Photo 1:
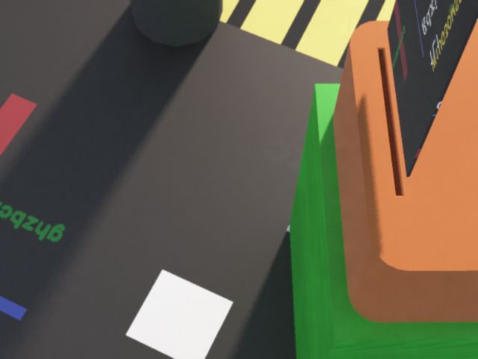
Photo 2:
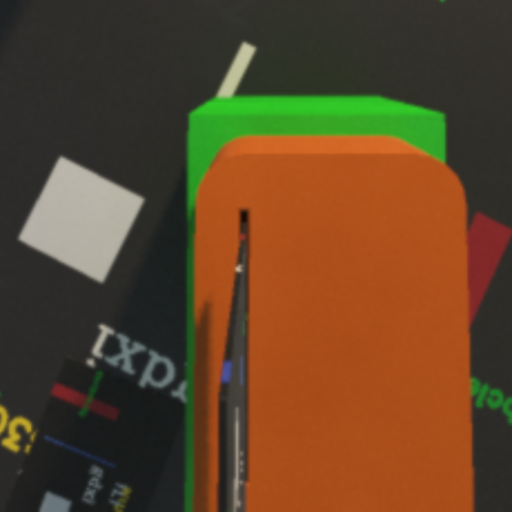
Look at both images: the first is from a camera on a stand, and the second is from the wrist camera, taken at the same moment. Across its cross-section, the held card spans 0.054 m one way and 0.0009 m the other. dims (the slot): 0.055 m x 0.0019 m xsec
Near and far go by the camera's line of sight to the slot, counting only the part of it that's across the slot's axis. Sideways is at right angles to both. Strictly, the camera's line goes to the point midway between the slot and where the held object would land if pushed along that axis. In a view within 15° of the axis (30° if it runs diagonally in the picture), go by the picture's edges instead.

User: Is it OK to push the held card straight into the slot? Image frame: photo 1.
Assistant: Yes. It's lined up and straight, so push it straight in.

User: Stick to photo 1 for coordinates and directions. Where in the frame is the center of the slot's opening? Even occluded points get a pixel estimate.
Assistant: [389, 118]

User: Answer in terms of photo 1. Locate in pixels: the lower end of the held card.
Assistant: [397, 99]

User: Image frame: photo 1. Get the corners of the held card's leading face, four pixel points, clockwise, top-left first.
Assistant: [387, 33], [390, 33], [408, 173], [405, 173]

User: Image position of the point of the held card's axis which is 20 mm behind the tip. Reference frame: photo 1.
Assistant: [411, 59]

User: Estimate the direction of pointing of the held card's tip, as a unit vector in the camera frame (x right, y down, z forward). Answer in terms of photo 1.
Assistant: [-0.03, 0.48, 0.88]

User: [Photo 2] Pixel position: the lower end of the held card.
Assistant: [244, 363]

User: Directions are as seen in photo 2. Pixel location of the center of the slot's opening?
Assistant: [242, 344]

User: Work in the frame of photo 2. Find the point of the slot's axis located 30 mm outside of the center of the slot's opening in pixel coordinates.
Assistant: [238, 404]

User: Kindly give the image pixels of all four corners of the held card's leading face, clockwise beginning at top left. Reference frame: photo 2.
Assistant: [242, 229], [246, 229], [246, 500], [241, 500]

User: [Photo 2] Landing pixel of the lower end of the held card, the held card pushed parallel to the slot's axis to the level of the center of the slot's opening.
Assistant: [245, 344]

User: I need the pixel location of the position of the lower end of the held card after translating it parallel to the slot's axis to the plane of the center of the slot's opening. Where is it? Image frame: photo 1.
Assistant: [391, 118]
